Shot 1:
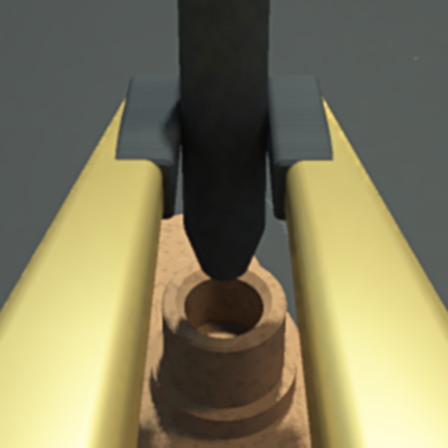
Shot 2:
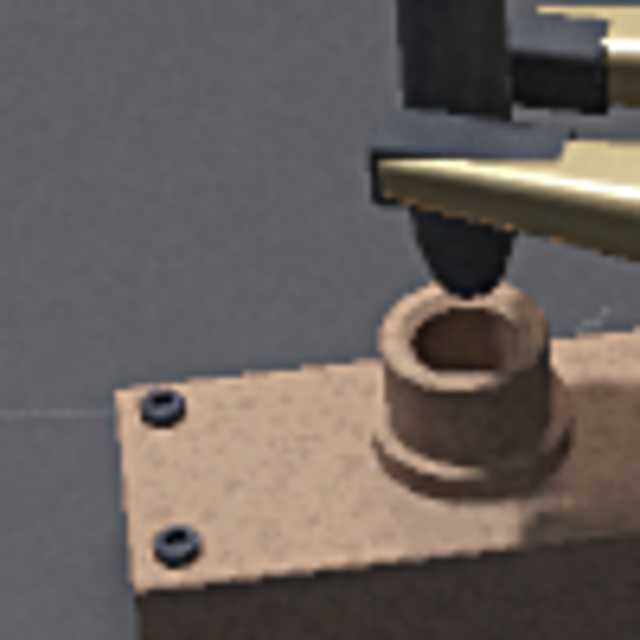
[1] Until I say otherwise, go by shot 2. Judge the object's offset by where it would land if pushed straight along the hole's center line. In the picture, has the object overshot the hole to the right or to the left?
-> It has overshot to the right.
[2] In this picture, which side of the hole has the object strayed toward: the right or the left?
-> It has strayed toward the right.
